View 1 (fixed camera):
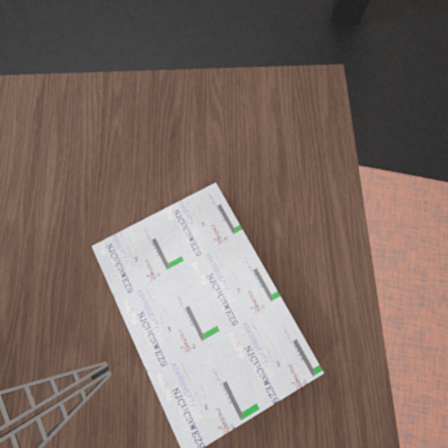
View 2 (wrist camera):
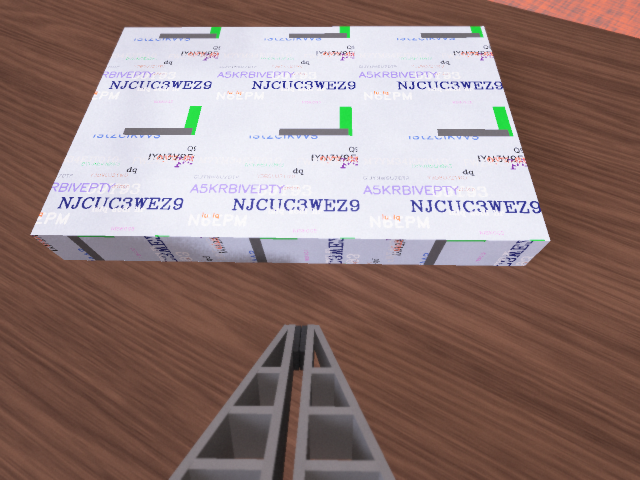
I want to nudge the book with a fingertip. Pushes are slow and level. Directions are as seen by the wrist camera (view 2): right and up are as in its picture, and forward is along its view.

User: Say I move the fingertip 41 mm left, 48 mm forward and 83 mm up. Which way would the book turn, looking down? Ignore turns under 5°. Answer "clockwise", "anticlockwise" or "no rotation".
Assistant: clockwise

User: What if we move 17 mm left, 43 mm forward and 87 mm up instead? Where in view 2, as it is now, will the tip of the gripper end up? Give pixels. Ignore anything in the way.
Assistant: (272, 137)
